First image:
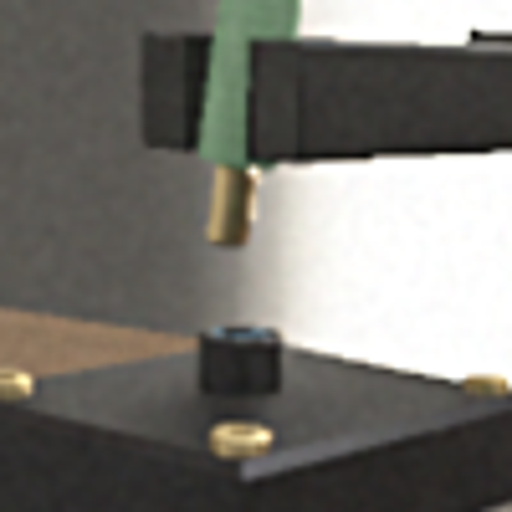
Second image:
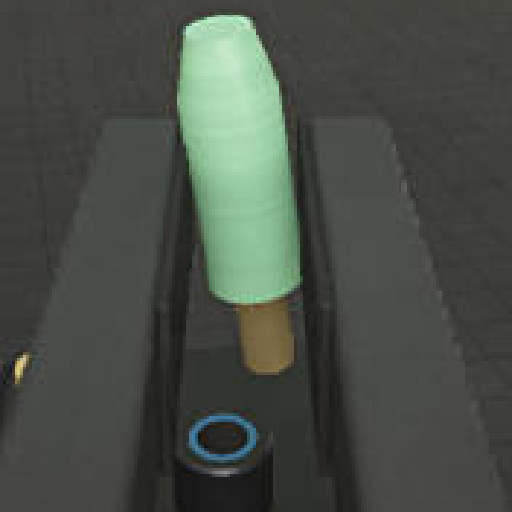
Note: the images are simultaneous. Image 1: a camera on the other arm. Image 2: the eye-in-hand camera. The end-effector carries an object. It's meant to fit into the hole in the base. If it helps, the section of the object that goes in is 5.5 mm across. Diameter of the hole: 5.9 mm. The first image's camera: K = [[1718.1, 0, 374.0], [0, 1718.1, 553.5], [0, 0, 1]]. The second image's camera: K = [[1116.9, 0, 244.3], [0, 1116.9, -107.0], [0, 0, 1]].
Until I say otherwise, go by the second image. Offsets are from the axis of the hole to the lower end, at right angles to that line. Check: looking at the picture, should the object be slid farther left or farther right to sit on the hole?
Farther left
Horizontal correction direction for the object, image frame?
left
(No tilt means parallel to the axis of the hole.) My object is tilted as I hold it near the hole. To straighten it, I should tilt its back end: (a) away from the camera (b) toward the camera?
a
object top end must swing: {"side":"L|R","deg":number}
{"side":"R","deg":8}
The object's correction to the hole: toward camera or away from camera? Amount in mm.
Away from camera, 2 mm.
